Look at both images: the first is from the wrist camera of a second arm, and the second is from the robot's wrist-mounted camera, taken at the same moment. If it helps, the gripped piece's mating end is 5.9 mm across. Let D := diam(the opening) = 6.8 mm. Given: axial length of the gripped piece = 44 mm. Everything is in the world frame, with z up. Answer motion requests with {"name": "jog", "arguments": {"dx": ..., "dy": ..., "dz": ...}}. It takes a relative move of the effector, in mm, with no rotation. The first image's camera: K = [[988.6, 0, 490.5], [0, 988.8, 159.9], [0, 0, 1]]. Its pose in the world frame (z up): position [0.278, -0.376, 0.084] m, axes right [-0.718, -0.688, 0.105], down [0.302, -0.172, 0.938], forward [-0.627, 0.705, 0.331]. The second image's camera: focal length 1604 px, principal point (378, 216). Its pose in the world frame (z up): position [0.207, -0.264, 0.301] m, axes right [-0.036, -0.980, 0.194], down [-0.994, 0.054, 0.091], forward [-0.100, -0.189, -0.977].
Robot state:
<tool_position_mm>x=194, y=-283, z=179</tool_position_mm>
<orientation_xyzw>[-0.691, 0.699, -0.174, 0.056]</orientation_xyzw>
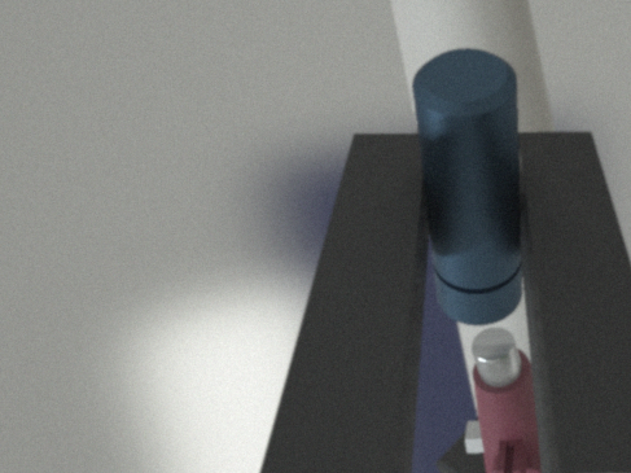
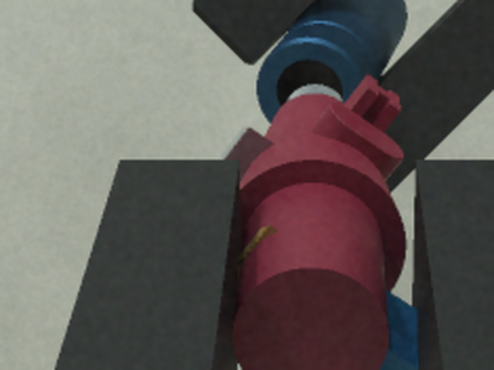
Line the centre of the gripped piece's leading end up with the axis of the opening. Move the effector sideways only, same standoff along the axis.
{"name": "jog", "arguments": {"dx": 0, "dy": 2, "dz": -1}}
